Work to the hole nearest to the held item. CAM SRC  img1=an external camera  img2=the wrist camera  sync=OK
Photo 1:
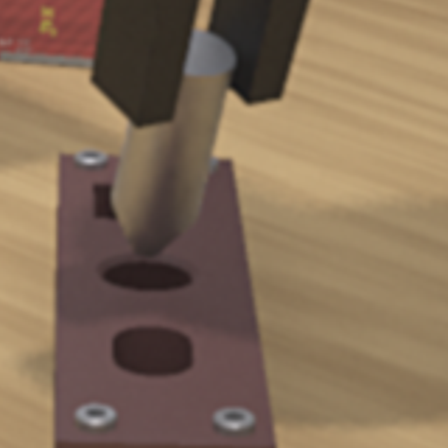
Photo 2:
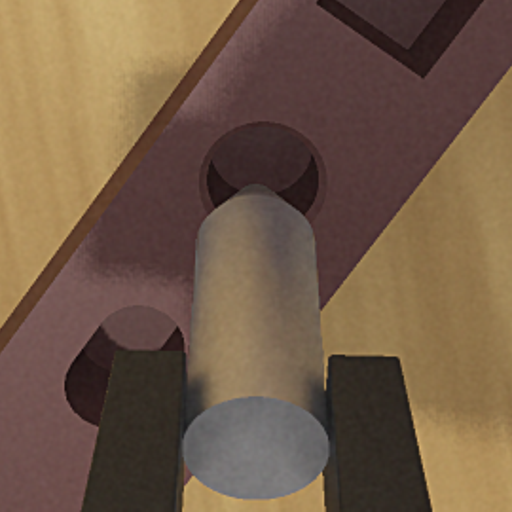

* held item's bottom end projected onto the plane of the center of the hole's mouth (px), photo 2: (255, 186)
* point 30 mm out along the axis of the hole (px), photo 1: (154, 83)
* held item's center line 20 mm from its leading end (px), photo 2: (255, 322)
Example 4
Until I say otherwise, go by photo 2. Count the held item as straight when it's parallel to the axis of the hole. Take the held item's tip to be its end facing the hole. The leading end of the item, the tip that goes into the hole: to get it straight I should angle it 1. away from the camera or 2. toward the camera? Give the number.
1
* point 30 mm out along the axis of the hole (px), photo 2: (269, 302)
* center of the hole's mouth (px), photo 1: (147, 271)
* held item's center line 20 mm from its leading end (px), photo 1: (170, 139)
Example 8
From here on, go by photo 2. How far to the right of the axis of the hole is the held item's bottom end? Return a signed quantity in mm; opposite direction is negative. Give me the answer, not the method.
-1.0
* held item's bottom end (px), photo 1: (144, 249)
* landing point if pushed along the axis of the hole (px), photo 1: (144, 273)
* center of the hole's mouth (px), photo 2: (263, 183)
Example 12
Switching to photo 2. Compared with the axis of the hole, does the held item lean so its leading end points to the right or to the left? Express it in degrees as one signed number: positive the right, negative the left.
1.3
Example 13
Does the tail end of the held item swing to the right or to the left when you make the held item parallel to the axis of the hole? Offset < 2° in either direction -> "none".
none
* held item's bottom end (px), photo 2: (255, 198)
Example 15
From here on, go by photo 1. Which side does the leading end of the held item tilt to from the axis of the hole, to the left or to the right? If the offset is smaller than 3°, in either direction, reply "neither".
left
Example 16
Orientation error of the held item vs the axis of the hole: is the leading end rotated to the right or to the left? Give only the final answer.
left
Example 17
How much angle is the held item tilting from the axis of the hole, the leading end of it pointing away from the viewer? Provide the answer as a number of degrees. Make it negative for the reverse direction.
13.2
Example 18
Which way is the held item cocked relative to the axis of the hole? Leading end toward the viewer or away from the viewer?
away
